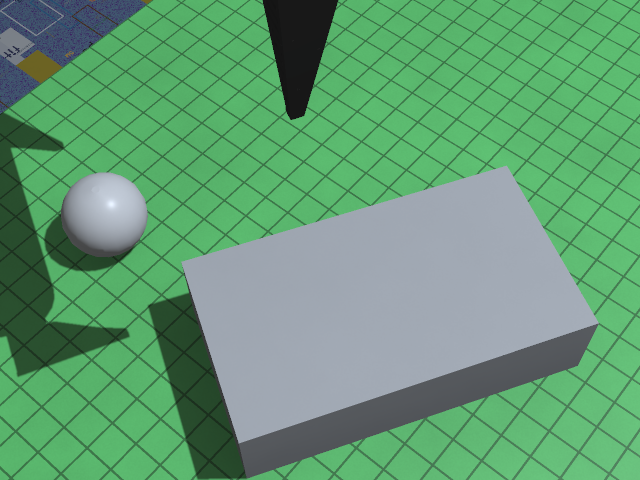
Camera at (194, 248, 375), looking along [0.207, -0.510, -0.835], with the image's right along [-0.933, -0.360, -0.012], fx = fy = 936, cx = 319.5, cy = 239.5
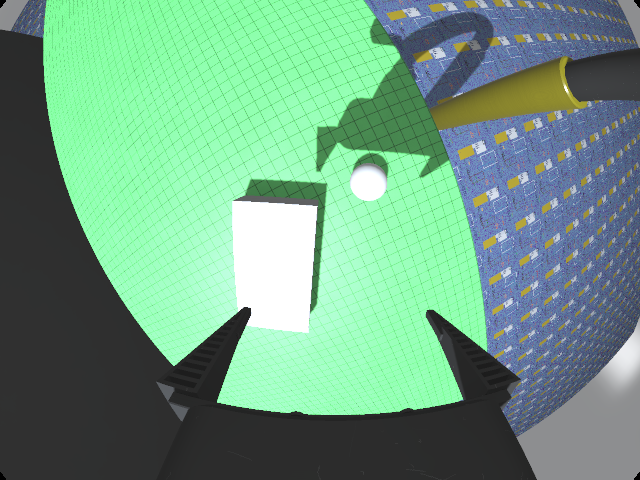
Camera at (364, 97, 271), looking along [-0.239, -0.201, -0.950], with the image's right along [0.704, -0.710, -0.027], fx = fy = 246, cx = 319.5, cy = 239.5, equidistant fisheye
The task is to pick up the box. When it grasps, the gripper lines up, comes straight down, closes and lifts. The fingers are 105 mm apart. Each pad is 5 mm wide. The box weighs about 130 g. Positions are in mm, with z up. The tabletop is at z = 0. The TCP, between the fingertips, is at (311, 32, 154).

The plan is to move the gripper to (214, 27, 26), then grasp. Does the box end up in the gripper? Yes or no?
Yes

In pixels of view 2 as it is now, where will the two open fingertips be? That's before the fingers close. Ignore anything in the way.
(236, 297) and (322, 302)

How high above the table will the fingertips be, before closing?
26 mm

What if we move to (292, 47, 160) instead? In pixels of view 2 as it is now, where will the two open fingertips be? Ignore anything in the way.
(213, 317) and (390, 324)

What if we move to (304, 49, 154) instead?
(223, 299) and (401, 304)

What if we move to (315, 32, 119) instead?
(268, 279) and (414, 281)

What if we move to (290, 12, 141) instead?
(261, 333) and (410, 335)

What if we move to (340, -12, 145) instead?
(338, 318) and (481, 311)

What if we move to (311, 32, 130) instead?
(260, 290) and (414, 293)

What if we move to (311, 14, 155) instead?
(274, 328) and (440, 327)

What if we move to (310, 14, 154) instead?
(274, 330) and (438, 328)
